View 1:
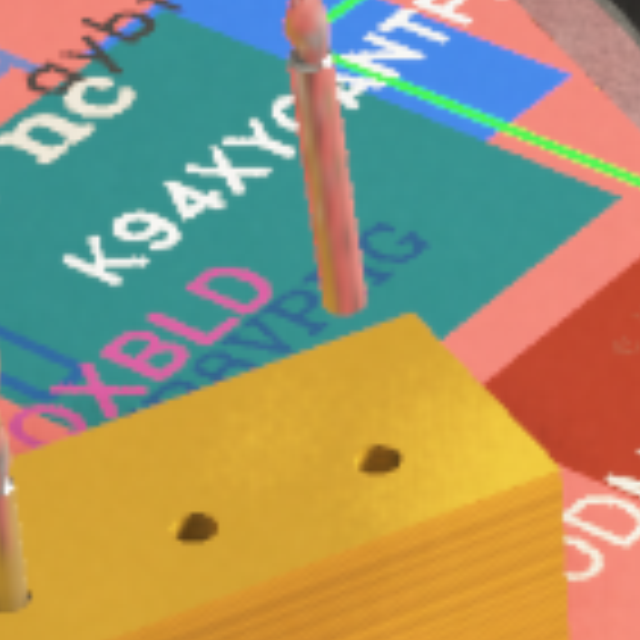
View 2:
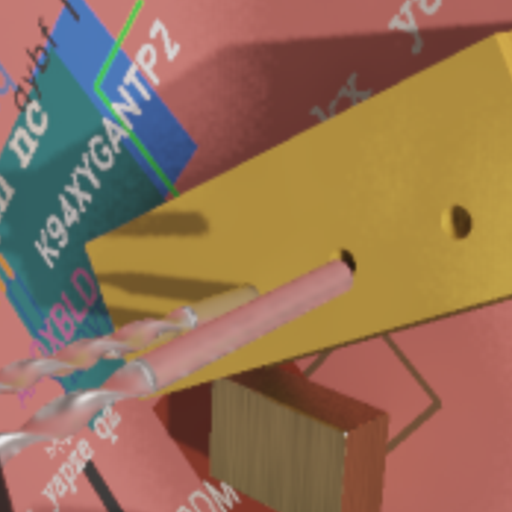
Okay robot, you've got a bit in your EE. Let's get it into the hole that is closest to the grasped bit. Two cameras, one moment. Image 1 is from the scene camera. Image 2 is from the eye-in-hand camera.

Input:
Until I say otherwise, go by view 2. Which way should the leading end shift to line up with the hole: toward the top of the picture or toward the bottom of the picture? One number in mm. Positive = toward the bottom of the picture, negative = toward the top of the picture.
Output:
-1.3

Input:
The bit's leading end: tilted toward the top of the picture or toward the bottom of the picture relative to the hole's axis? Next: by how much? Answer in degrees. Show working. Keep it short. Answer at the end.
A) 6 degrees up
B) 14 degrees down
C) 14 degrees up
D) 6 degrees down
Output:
Leading end at (341, 274)
30 mm back along its center line: (125, 385)
If it were straight, that would be at (130, 347)
The difference has a component of 34.9 px toward the bottom of the picture
At about 11.08 px/mm, that's 34.9 / 11.08 = 3.1 mm
Its back end leans asin(3.1 / 30) = 6° that way, so its leading end points toward the top of the picture
Answer: A

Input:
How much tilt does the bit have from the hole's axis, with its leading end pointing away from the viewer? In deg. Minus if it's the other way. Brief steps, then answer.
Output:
If it were straight, the bit would be seen about 41° from end-on
It's seen about 47° from end-on
Its back end leans 47 - 41 = 6° away from the viewer, so its leading end points toward the viewer
Answer: -6

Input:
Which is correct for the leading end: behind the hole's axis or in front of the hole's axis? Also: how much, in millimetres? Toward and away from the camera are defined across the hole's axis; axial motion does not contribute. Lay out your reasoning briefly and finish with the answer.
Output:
View 2: leading end at (341, 274), hole at (456, 222)
View 1: leading end at (345, 303), hole at (378, 460)
Let g be the gap along the axis, d the offset away from view 2's camera, and s the offset downward in view 2
s ≈ 1.3 mm
In view 2 it looks 12.7 mm out along the axis: 0.57 g + 0.82 d - 0.01 s = 12.7
In view 1 it looks 13.3 mm out along the axis: 0.79 g - 0.26 d - 0.56 s = 13.3
Solving: g = 18.6 mm, d = 2.6 mm
Answer: 2.6 mm behind
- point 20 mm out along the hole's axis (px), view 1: (364, 272)
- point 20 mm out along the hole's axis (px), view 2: (346, 259)
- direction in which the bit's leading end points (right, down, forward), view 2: [0.78, -0.33, 0.52]
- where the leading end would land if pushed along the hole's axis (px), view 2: (441, 239)
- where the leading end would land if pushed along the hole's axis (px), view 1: (358, 478)
